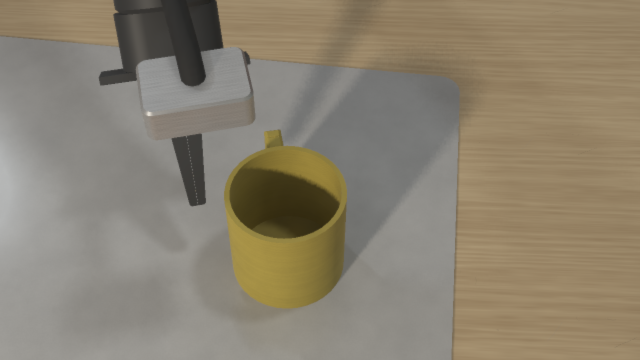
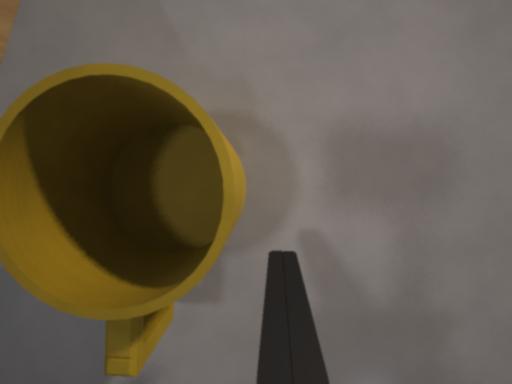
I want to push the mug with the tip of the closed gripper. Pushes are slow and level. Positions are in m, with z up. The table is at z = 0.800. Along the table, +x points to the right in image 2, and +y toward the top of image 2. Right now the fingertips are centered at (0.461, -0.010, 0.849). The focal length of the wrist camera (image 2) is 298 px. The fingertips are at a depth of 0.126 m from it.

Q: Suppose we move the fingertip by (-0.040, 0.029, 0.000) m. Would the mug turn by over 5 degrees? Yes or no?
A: Yes

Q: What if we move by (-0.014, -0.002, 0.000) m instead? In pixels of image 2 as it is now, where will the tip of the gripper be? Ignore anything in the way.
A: (248, 259)

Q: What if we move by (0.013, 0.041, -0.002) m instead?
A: (313, 157)
